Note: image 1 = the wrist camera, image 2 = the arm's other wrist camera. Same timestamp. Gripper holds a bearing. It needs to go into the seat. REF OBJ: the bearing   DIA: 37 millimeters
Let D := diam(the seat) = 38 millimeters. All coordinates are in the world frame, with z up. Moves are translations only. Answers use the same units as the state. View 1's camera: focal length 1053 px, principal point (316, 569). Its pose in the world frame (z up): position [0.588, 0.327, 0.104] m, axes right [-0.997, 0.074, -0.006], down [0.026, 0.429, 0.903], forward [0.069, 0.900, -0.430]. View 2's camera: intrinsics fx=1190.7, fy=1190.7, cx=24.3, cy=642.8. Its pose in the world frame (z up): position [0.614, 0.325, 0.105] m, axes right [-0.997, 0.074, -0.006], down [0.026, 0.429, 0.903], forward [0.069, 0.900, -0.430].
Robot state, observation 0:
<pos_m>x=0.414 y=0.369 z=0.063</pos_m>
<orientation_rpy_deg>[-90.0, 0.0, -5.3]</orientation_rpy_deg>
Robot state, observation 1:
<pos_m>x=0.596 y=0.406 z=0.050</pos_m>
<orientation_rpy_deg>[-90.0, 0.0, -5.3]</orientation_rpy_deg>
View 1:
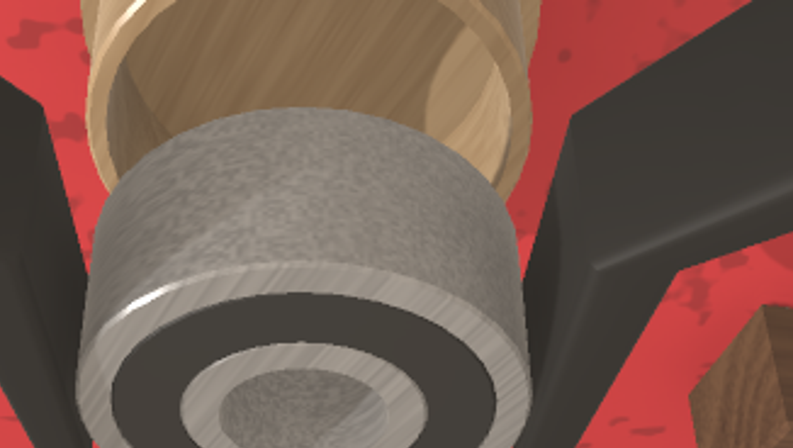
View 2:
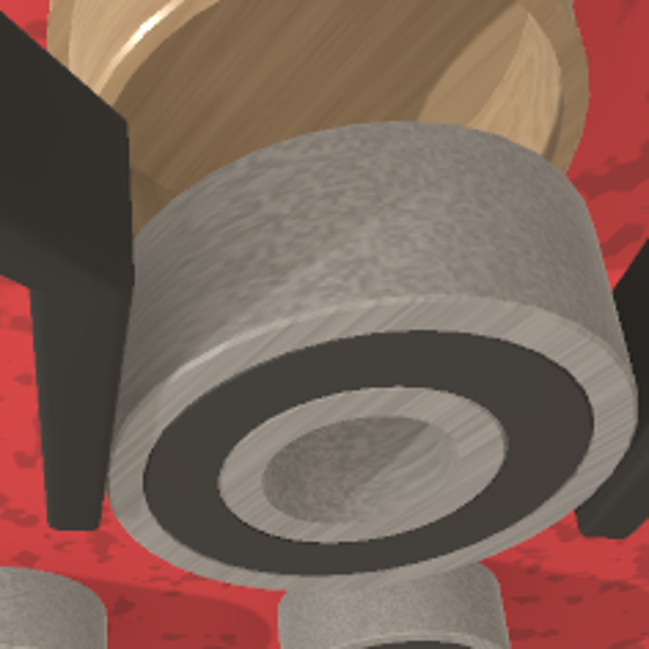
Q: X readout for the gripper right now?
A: 0.596
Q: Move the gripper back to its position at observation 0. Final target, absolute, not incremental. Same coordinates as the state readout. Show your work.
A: Now at x=0.596 y=0.406 z=0.050
Move by x=-0.182 y=-0.037 z=0.013
x: 0.596 - 0.182 = 0.414
y: 0.406 - 0.037 = 0.369
z: 0.050 + 0.013 = 0.063
Final answer: x=0.414 y=0.369 z=0.063
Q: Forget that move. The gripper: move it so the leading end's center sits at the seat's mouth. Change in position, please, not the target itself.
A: x=0.000 y=0.000 z=-0.016
